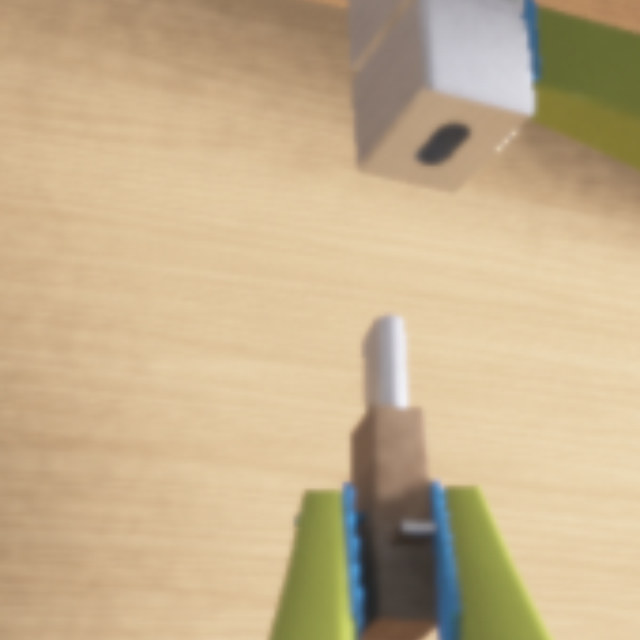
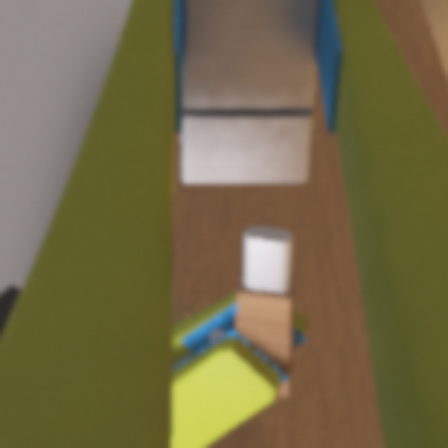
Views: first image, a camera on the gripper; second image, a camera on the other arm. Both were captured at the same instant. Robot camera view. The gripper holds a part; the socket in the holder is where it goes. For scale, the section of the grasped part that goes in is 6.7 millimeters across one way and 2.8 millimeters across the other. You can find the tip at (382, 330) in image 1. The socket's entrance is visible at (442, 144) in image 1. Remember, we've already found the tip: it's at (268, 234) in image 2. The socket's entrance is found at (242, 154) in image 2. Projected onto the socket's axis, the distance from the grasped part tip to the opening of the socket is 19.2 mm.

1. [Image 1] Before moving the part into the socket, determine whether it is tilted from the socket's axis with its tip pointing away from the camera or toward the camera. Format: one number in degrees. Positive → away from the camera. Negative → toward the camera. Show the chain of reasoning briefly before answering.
If it were straight, the part would be seen about 63° from end-on
It's seen about 63° from end-on
Its tail end leans 63 - 63 = 0°
Final answer: 0
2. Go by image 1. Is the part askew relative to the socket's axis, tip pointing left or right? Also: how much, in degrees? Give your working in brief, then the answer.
Tip at (382, 330)
30 mm back along its center line: (395, 631)
If it were straight, that would be at (399, 631)
The difference has a component of 3.7 px left
At about 11.17 px/mm, that's 3.7 / 11.17 = 0.3 mm
Its tail end leans asin(0.3 / 30) = 1° that way, so its tip points right
Final answer: 1° right
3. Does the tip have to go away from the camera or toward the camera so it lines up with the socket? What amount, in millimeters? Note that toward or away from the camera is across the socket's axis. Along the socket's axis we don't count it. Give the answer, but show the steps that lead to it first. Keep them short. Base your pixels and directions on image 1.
Image 1: tip at (382, 330), socket at (442, 144)
Image 2: tip at (268, 234), socket at (242, 154)
Let g be the gap along the axis, d the offset away from image 1's camera, and s the offset to the right in image 1
s ≈ -7.0 mm
In image 1 it looks 16.5 mm out along the axis: 0.84 g + 0.55 d + 0.01 s = 16.5
In image 2 it looks 4.1 mm across the axis (right is positive): 0.9 d - 0.43 s = 4.1
Solving: g = 18.9 mm, d = 1.2 mm
Final answer: 1.2 mm toward
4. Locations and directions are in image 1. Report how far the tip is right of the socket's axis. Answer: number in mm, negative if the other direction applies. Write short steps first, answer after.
Tip at (382, 330), socket at (442, 144)
Gap along the axis ≈ 19.2 mm
Pushed straight in, it lands at (372, 157)
Its miss has a component of 71.0 px left
Scale that way ≈ 10.13 px/mm
Offset = 71.0 / 10.13 = 7.0 mm
Final answer: -7.0
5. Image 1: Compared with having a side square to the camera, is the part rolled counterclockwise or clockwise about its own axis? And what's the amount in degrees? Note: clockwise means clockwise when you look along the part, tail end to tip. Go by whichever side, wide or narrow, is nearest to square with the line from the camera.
18° clockwise
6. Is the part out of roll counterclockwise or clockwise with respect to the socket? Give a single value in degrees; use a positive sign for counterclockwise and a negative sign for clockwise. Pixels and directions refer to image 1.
10
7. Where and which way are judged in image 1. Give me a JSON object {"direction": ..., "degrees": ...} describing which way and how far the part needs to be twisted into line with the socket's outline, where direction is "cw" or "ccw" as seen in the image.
{"direction": "cw", "degrees": 10}
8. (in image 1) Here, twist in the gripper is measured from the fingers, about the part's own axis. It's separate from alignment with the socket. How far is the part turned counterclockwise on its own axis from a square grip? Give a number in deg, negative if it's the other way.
-14
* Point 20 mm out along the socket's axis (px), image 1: (456, 327)
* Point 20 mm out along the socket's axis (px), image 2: (238, 267)
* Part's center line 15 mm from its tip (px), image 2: (265, 308)
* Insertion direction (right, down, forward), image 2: [0.00, -0.84, -0.54]
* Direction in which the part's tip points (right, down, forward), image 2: [-0.01, -0.84, -0.55]
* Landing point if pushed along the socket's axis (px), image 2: (274, 127)
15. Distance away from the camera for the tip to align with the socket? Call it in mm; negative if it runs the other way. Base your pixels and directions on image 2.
-5.9
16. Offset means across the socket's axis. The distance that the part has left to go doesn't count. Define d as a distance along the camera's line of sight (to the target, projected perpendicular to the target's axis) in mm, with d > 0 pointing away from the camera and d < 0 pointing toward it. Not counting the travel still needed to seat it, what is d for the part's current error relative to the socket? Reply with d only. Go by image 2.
5.9
